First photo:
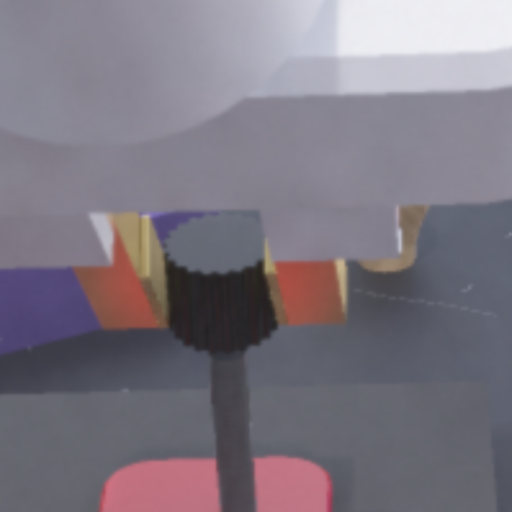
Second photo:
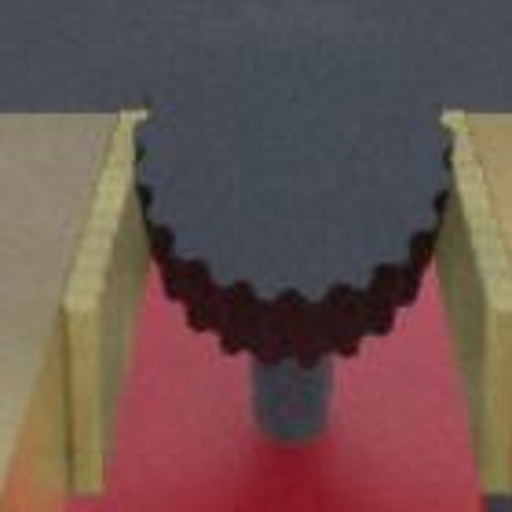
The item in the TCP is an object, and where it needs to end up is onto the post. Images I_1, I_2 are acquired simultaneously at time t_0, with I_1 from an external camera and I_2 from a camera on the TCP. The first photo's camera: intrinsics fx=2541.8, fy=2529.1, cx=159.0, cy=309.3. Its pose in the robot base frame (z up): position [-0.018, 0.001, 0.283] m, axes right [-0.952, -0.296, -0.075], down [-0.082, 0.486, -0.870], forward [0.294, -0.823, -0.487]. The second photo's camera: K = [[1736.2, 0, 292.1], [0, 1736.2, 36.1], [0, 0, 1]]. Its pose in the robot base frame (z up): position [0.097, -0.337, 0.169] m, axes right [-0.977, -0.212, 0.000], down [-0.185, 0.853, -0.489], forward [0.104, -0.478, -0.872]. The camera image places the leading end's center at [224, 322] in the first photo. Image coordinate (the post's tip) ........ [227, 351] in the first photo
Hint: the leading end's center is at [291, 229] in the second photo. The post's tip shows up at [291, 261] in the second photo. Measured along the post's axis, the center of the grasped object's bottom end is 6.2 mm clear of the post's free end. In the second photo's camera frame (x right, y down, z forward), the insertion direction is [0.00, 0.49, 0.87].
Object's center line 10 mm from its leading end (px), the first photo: [221, 277]
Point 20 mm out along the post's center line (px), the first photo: [220, 256]
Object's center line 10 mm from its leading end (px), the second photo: [292, 183]
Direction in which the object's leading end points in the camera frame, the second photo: [-0.01, 0.41, 0.91]
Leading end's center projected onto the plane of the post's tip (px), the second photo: [291, 262]
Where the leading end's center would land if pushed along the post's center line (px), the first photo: [227, 351]
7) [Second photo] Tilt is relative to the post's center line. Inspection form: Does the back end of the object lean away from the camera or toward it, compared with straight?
The back end leans 5° toward the camera.
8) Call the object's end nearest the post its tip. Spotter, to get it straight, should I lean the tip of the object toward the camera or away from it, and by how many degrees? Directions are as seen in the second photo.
Toward the camera, 5°
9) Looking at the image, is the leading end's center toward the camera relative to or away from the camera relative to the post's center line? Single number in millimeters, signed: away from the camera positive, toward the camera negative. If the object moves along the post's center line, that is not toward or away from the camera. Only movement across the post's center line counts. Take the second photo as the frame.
0
